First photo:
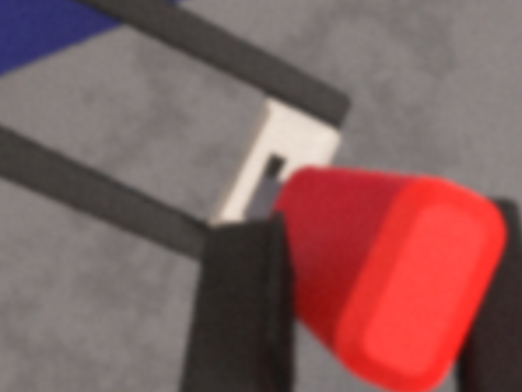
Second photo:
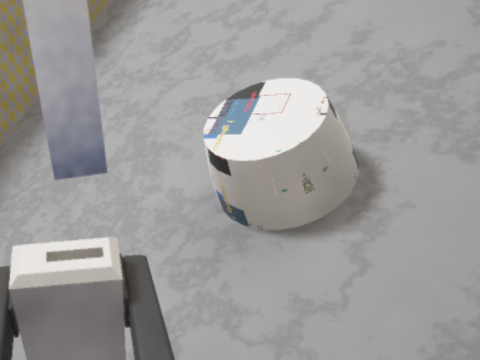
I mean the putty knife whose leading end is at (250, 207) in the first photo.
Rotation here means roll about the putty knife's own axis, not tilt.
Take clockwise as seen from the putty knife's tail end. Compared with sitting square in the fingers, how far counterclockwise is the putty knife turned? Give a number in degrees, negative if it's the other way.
-30
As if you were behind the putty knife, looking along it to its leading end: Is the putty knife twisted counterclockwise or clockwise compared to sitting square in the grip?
clockwise
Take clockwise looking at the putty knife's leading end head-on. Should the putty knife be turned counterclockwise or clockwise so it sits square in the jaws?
clockwise
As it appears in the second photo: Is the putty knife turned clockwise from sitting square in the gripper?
yes
